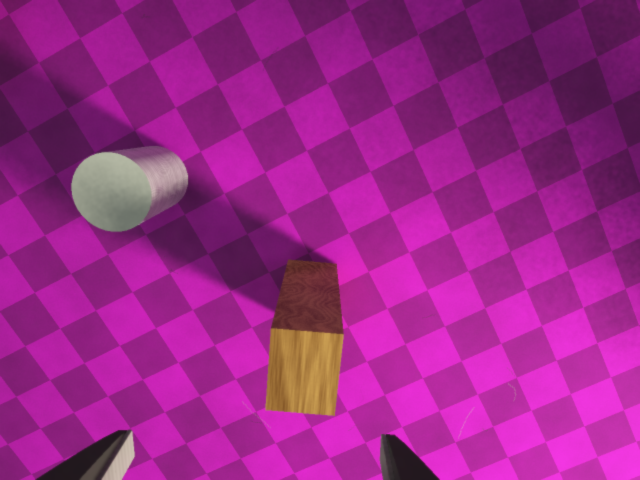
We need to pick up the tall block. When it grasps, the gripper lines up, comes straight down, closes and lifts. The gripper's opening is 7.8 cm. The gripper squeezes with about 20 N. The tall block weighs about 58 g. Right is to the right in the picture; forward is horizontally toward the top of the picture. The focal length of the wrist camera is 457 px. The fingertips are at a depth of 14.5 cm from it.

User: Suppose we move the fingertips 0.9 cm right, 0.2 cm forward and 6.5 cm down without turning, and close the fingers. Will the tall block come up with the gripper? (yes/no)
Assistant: yes
